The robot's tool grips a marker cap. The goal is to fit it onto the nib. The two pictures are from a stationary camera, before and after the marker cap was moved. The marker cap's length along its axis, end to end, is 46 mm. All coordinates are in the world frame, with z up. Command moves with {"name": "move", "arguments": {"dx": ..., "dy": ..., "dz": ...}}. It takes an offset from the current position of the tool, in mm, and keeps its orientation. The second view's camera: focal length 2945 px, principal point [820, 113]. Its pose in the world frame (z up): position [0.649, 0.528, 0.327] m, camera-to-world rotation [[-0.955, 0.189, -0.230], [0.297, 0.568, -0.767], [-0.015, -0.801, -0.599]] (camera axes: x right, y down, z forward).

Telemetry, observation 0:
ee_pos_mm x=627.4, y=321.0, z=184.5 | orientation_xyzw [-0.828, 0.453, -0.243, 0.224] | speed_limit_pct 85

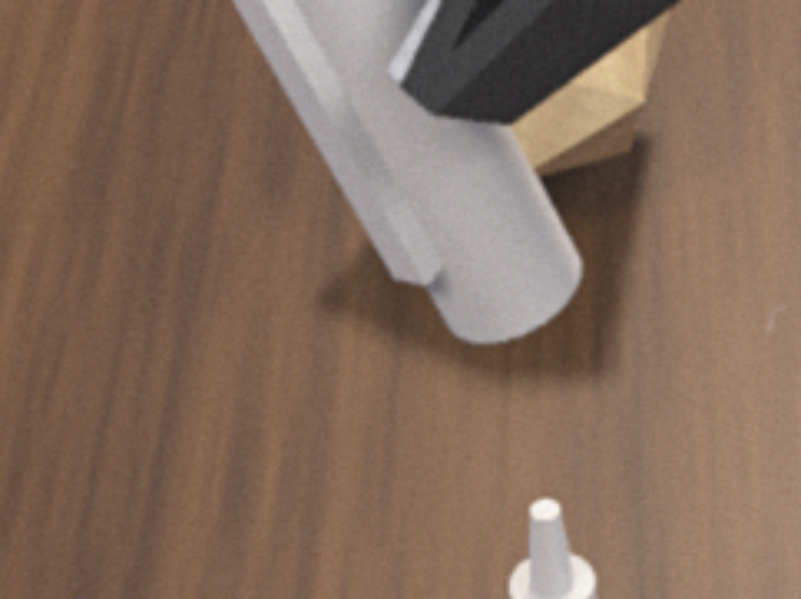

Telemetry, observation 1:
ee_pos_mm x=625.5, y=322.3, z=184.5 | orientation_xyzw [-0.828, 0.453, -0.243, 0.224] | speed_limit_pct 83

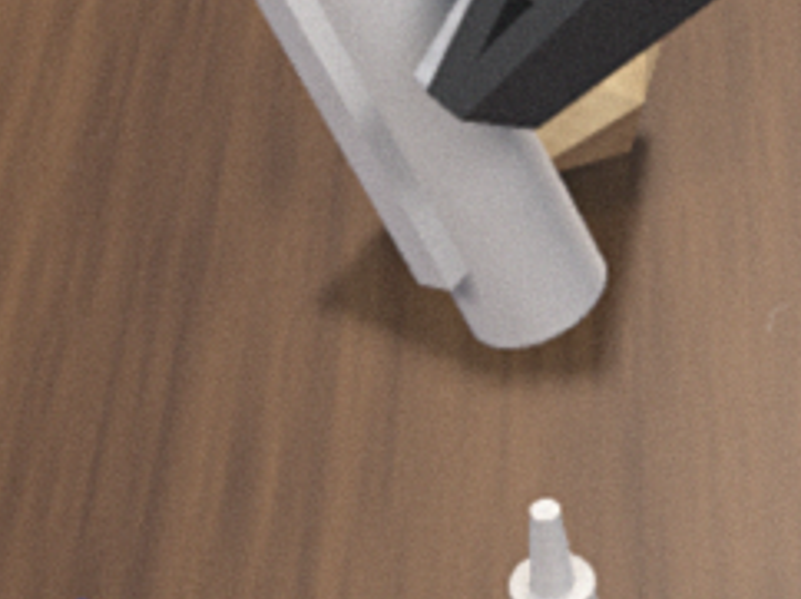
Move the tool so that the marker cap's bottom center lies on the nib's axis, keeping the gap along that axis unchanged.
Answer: {"name": "move", "arguments": {"dx": 1.5, "dy": 0.9, "dz": 0.0}}

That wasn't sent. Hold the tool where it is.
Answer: {"name": "move", "arguments": {"dx": 0.0, "dy": 0.0, "dz": 0.0}}
